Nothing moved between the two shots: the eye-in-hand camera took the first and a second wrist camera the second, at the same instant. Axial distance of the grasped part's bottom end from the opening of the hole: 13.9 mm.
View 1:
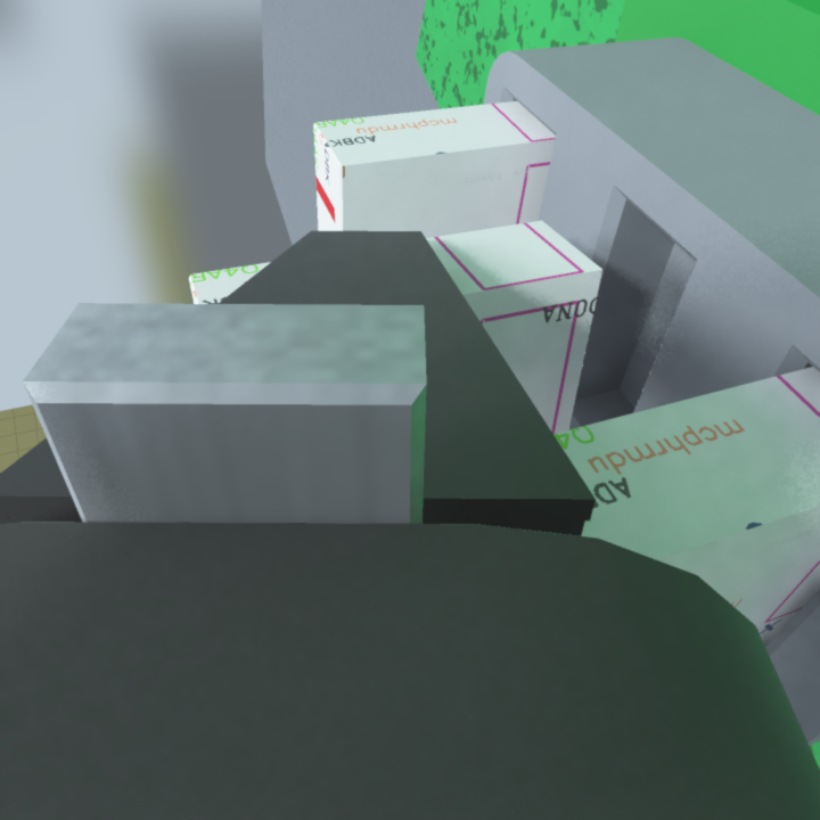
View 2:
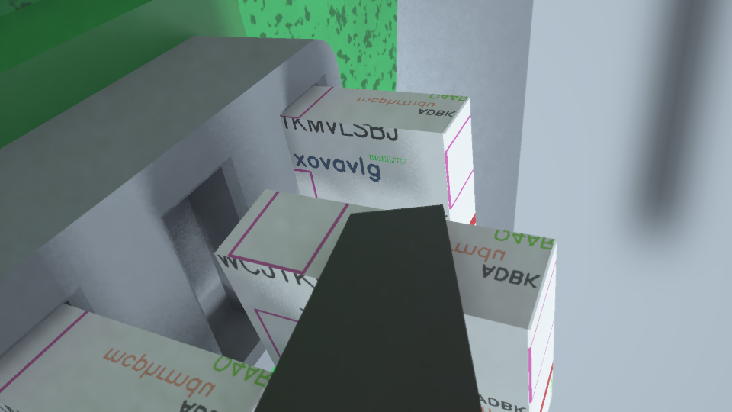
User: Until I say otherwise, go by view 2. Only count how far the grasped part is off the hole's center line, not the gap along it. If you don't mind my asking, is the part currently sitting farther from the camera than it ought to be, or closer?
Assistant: closer

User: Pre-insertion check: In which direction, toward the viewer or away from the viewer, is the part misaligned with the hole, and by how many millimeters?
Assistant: Toward the viewer, 1.3 mm

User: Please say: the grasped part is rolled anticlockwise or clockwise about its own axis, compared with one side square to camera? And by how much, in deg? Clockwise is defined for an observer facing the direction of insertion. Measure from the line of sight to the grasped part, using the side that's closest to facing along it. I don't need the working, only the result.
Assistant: 31 deg clockwise

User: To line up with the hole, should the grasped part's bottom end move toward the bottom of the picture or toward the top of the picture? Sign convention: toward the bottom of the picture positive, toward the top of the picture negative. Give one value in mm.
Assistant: -1.6

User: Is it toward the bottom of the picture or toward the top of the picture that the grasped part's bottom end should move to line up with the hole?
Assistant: Up

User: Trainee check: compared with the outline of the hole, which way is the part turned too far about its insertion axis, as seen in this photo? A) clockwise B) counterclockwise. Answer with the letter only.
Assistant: B
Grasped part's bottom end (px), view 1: (550, 368)
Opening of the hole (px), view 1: (608, 347)
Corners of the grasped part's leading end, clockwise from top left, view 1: (543, 220), (604, 269), (555, 497), (511, 438)
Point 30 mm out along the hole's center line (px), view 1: (465, 379)
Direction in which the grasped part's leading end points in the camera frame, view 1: [0.94, -0.21, 0.28]
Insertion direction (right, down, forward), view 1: [0.94, -0.22, 0.28]
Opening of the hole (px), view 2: (233, 279)
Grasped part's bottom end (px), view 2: (276, 297)
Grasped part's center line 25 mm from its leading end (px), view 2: (375, 324)
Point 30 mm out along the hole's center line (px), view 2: (342, 307)
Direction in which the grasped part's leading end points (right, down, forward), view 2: [-0.89, -0.15, 0.43]
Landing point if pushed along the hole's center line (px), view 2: (228, 285)
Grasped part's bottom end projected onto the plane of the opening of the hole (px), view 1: (614, 354)

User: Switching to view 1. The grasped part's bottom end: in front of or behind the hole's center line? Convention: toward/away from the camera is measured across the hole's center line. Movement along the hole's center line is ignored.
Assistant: In front

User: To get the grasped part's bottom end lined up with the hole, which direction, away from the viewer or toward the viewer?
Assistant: Away

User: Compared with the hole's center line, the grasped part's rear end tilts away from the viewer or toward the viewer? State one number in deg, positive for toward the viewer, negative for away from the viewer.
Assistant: 0
